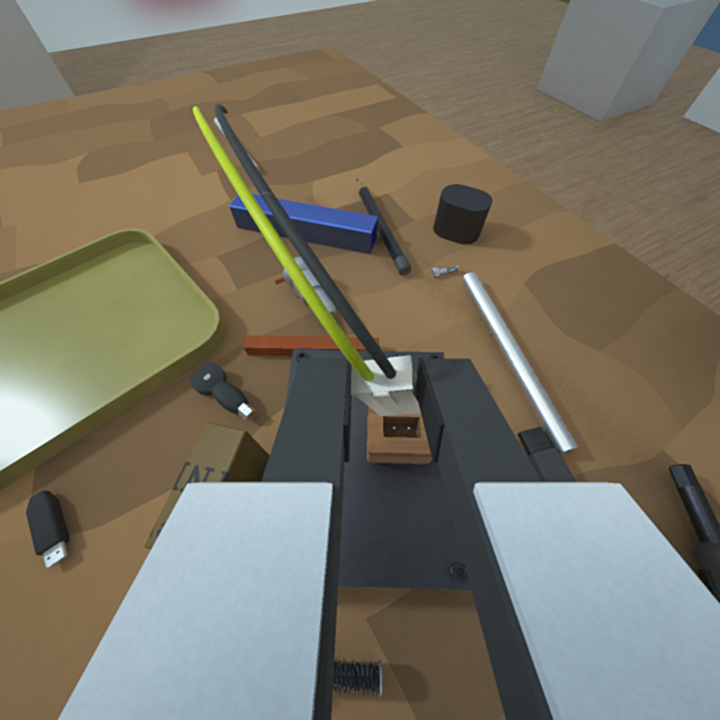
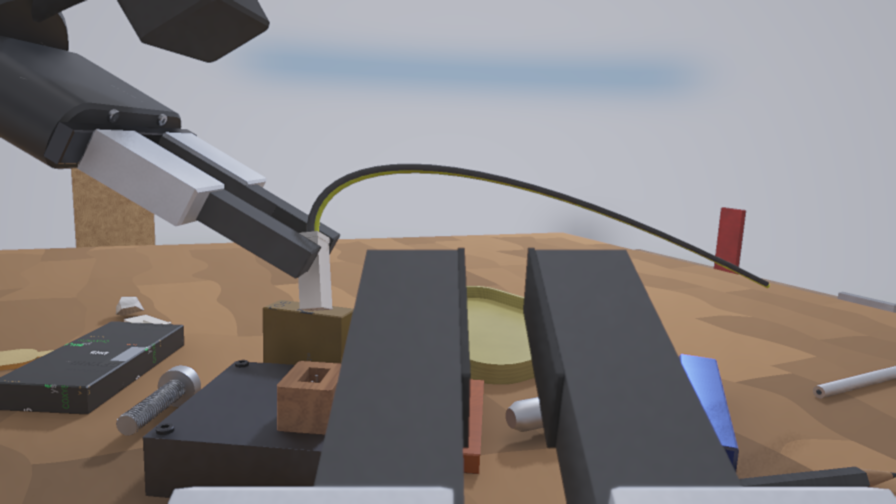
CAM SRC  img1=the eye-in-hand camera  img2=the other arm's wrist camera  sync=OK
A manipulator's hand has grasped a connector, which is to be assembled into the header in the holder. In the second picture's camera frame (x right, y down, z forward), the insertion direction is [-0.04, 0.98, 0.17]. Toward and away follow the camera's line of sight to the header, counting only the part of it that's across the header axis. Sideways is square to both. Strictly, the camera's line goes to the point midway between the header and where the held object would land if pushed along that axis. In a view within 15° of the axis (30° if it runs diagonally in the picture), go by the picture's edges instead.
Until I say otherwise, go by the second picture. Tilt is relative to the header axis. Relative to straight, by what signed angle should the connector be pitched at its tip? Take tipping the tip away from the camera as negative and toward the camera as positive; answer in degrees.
-19.7°
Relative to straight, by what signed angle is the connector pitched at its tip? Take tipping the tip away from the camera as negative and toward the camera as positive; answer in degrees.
+19.7°
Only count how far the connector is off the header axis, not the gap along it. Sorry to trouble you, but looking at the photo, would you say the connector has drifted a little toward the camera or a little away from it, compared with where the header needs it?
away
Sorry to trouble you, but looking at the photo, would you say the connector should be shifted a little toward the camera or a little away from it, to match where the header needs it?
toward
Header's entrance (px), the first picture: [401, 426]
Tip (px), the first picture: [401, 402]
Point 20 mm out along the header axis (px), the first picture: [408, 408]
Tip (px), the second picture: [316, 309]
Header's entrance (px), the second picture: [314, 374]
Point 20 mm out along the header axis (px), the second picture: [314, 326]
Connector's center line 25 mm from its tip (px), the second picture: [313, 246]
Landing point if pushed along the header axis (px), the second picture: [316, 372]
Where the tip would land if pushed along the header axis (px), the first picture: [394, 427]
